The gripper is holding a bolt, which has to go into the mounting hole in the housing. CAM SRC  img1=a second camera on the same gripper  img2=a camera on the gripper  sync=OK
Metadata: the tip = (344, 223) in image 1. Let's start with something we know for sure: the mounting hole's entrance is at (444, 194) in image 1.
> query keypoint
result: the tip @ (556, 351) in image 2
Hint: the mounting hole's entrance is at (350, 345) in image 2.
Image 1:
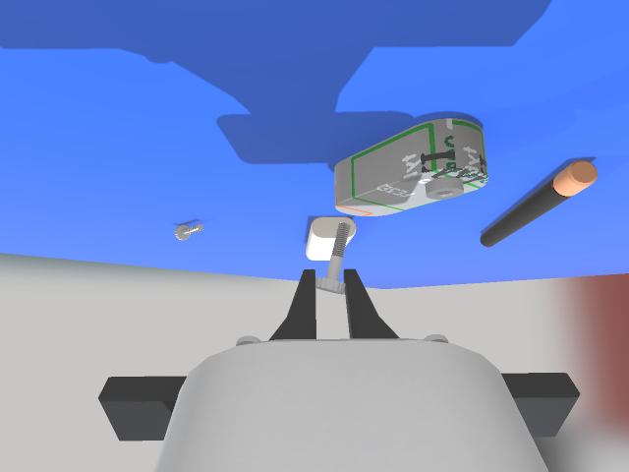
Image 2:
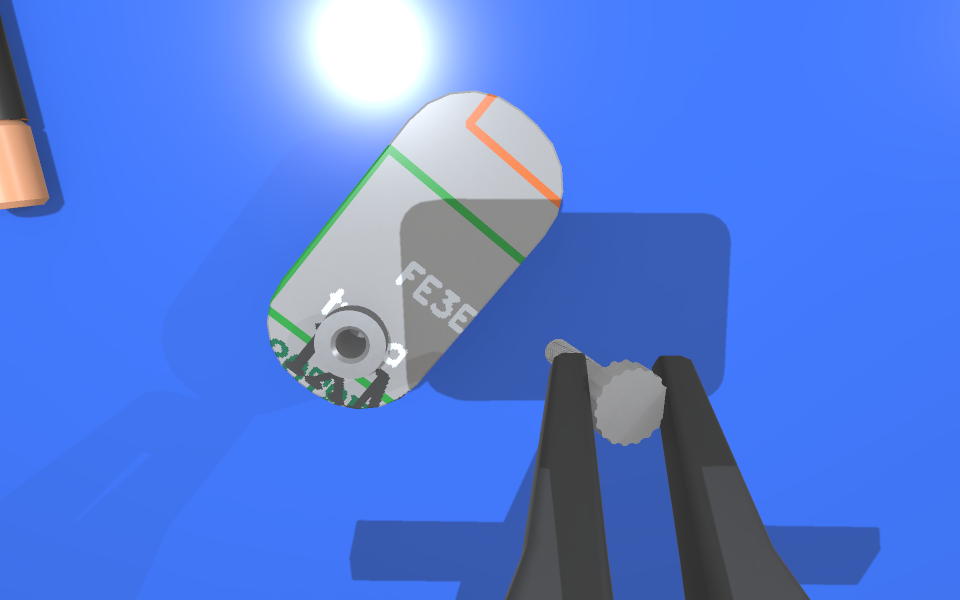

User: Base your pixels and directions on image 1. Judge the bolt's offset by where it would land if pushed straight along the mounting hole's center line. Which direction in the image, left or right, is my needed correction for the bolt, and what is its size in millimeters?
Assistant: Right, 31.6 mm

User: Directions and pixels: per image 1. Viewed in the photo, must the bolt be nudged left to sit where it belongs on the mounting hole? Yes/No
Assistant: No

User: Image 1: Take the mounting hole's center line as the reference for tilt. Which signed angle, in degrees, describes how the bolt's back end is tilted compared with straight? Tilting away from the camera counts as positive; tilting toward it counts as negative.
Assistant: -3°
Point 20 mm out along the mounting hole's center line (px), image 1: (449, 256)
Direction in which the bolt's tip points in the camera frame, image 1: [0.24, -0.95, 0.21]
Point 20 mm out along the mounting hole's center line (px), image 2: (324, 389)
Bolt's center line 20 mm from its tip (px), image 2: (624, 401)
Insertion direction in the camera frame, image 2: [-0.04, -0.22, 0.98]
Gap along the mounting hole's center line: 8.9 mm
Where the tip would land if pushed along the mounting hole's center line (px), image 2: (547, 334)
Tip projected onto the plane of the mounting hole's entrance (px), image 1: (344, 197)

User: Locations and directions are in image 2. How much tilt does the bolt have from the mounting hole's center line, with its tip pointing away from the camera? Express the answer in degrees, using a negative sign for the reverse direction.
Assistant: 0

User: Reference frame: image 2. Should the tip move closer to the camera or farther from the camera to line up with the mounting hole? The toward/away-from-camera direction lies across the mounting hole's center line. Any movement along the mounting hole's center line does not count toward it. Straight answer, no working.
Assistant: Farther

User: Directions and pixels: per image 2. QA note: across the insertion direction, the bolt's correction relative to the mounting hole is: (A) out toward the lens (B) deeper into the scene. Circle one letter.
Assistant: B
